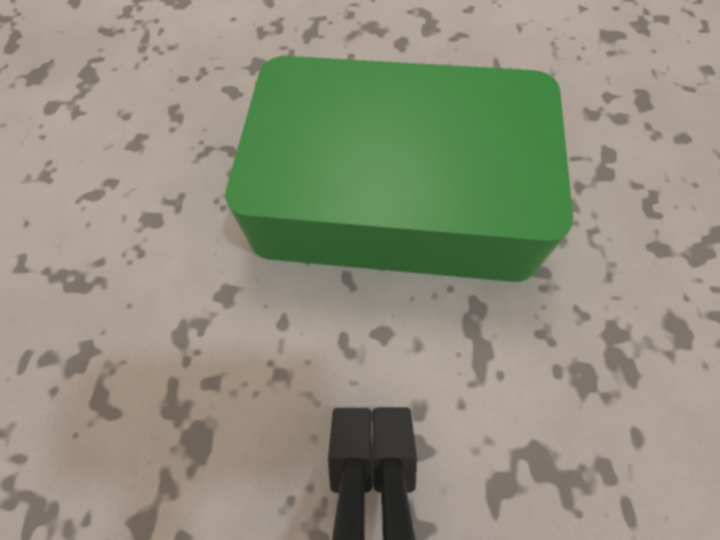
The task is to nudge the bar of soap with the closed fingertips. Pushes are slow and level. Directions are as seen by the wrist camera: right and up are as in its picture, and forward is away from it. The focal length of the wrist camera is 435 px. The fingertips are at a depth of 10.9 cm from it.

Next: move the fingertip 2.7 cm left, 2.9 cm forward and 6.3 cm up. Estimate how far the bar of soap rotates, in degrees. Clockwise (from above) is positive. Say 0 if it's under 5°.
25

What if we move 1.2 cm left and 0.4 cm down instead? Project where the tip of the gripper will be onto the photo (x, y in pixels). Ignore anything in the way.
(322, 441)

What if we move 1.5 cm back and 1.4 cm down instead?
(373, 514)

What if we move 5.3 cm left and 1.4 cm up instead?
(161, 369)
